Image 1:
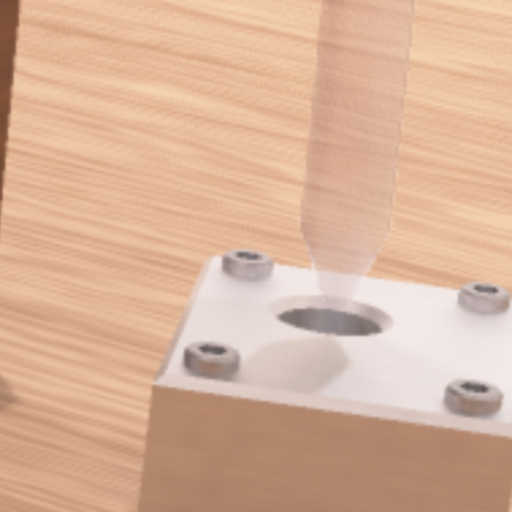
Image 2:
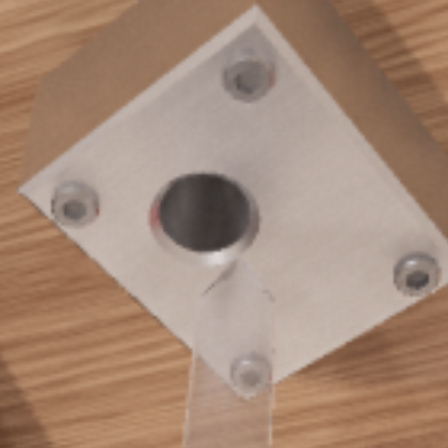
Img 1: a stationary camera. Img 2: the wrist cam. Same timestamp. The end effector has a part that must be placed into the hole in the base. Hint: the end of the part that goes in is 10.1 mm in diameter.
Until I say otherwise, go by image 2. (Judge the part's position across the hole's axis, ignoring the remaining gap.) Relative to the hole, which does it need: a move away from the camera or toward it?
toward

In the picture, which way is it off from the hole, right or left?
right

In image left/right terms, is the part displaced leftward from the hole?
No

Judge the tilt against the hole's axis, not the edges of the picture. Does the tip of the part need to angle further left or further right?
Further left

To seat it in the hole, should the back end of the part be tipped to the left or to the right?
right
